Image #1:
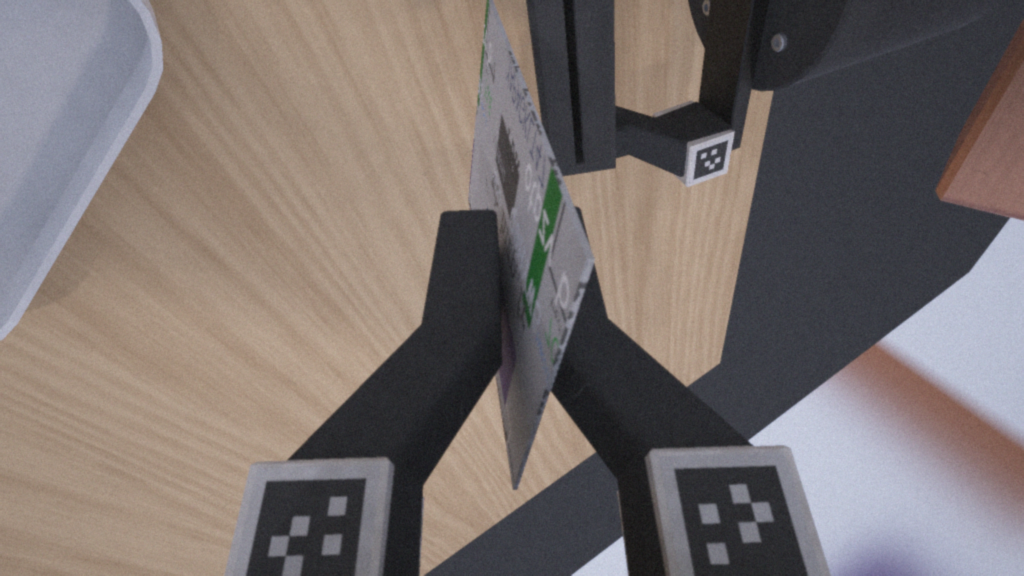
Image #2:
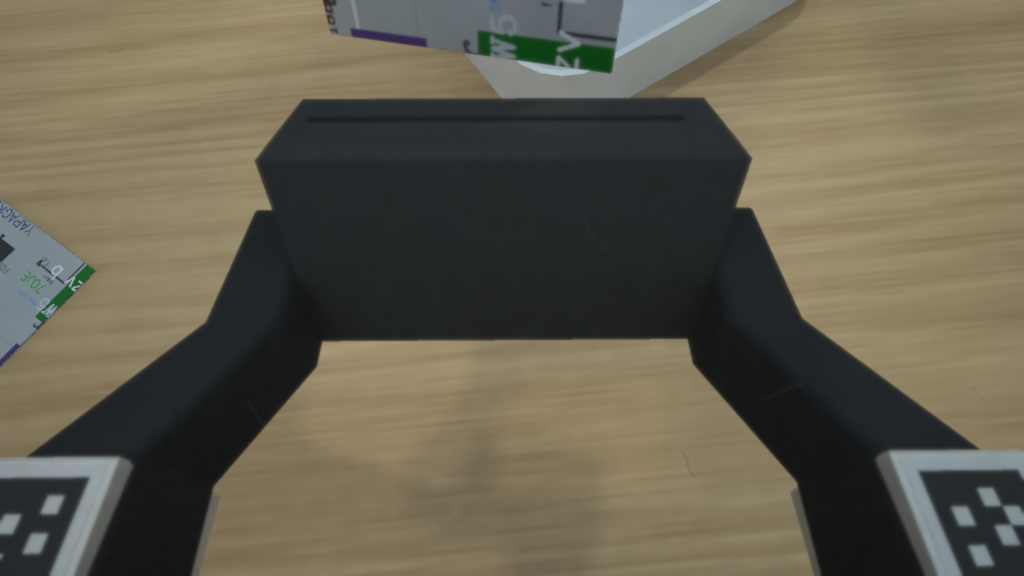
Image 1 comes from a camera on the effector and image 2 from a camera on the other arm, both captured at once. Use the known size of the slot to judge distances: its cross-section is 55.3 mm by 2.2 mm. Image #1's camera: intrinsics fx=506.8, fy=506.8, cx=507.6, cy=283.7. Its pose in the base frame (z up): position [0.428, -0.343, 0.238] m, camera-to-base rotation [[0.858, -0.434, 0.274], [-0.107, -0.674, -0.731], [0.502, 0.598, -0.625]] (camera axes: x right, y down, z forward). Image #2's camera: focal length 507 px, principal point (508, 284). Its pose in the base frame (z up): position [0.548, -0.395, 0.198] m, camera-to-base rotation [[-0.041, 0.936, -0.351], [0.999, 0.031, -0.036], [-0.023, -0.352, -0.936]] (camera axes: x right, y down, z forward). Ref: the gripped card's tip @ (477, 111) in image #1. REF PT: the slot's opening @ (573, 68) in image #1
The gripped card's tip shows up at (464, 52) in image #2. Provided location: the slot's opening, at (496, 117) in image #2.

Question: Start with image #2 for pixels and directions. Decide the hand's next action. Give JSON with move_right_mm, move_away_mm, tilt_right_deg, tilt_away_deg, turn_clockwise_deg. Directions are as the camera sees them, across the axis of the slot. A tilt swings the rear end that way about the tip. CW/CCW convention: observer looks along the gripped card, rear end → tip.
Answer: {"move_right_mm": 4.9, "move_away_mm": -25.2, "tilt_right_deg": 0, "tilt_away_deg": 7, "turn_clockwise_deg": -17}
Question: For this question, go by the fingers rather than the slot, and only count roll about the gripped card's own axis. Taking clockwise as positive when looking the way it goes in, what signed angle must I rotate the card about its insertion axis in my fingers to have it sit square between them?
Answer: -9°
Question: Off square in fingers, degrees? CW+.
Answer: +9°
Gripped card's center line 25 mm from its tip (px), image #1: (489, 165)
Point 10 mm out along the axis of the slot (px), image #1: (578, 87)
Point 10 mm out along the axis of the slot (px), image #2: (495, 45)
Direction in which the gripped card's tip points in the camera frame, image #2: [-0.01, 0.67, 0.74]
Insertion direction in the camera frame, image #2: [0.00, 0.76, 0.65]
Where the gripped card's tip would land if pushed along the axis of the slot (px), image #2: (464, 62)
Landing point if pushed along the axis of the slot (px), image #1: (477, 108)
